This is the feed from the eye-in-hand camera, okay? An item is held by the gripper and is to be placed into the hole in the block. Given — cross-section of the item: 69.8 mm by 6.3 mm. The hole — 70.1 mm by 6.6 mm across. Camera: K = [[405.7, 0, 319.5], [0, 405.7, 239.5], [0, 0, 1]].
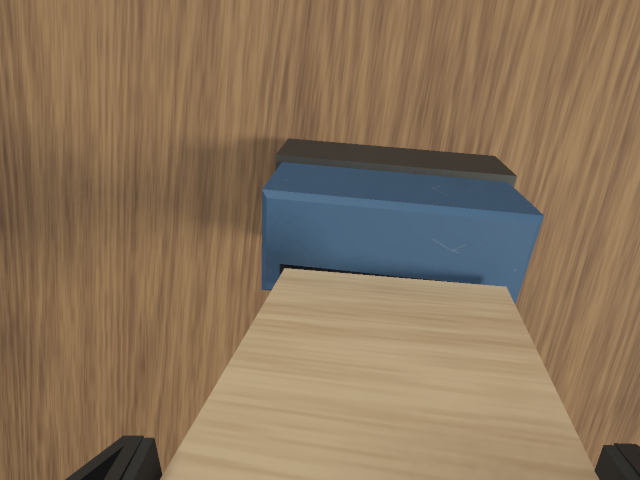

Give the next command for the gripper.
Swing the item's back end 4 degrees right and 3 degrees to the far side, pivoting on its leading end. Turn it 4 degrees clockwise, as seen from its back end. Shift the item 1.9 mm left and 1.0 mm to the far side. Then slide it straight in.

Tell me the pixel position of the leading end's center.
(389, 285)

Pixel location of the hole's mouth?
(383, 283)

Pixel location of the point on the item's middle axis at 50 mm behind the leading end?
(383, 399)

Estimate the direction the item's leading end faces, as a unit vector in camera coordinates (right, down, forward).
[0.18, -0.38, 0.91]

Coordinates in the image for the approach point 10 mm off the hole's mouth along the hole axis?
(385, 300)

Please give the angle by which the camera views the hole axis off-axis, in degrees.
31 degrees

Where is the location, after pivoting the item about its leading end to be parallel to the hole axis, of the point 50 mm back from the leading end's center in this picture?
(402, 408)

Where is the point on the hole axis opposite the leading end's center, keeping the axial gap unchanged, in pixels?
(384, 288)

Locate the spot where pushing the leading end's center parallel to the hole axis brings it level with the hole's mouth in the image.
(389, 280)
